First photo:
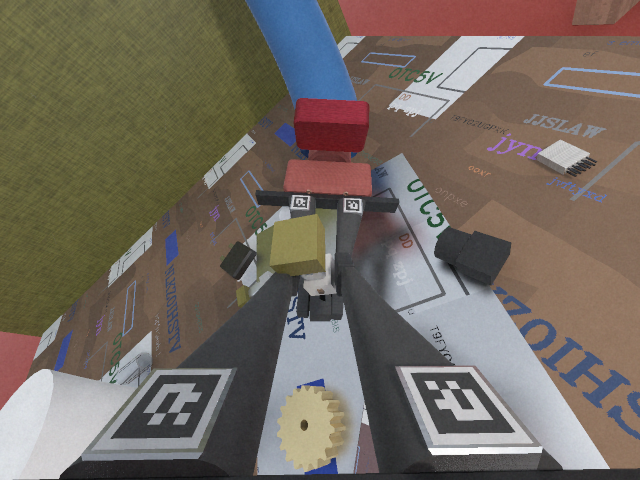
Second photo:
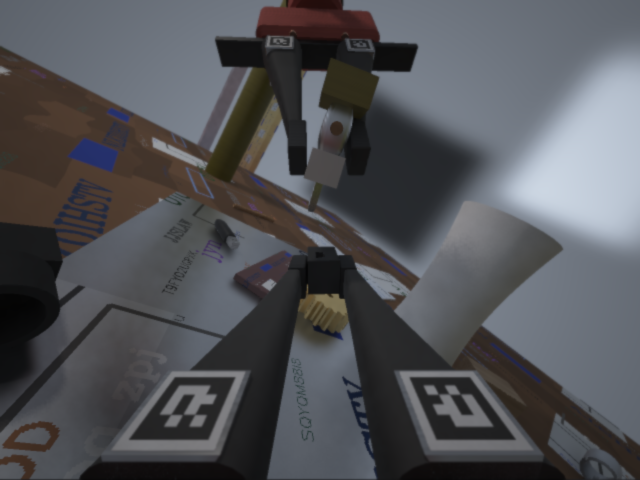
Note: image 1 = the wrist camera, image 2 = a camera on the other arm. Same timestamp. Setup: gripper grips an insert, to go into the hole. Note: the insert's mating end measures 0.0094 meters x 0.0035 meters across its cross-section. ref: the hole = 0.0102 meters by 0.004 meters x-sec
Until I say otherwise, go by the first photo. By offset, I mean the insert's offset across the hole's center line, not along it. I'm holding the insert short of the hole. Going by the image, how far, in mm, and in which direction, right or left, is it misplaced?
5 mm, right
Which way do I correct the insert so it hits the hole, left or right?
left
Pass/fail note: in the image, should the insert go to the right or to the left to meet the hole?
To the left
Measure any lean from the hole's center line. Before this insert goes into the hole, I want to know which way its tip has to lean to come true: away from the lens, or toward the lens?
Toward the lens
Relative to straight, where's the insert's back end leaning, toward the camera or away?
It's leaning toward the camera.
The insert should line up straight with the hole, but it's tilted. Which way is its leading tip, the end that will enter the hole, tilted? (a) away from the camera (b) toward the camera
a
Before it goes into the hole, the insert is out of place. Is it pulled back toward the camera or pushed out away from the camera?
Pulled back
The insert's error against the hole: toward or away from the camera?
Toward
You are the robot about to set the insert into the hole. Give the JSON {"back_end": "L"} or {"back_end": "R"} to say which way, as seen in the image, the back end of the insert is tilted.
{"back_end": "L"}
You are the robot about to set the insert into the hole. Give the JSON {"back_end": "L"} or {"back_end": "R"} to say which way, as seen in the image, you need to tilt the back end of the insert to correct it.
{"back_end": "R"}
